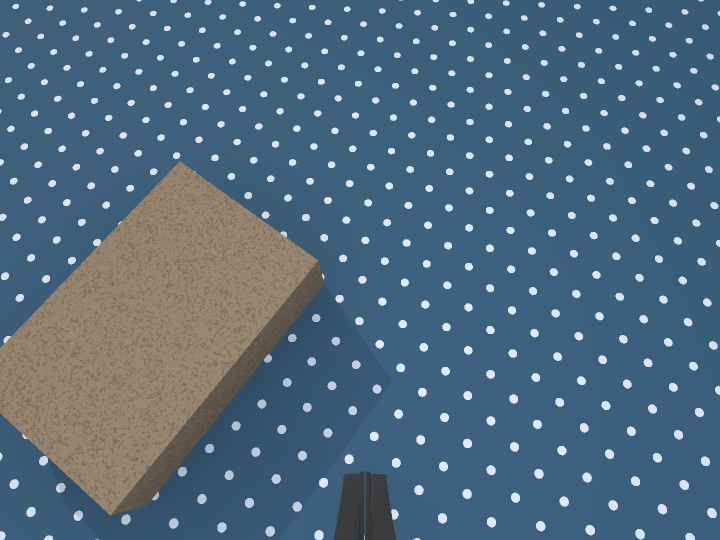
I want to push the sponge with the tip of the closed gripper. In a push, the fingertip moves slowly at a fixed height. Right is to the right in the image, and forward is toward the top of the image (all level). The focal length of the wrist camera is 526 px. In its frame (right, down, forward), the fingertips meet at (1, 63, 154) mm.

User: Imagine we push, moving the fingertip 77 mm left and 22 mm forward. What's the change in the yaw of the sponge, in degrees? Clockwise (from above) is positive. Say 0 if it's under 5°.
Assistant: 28

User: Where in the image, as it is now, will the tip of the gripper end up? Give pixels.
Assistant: (112, 408)

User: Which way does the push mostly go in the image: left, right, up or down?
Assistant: left

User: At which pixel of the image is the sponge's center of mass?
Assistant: (164, 328)
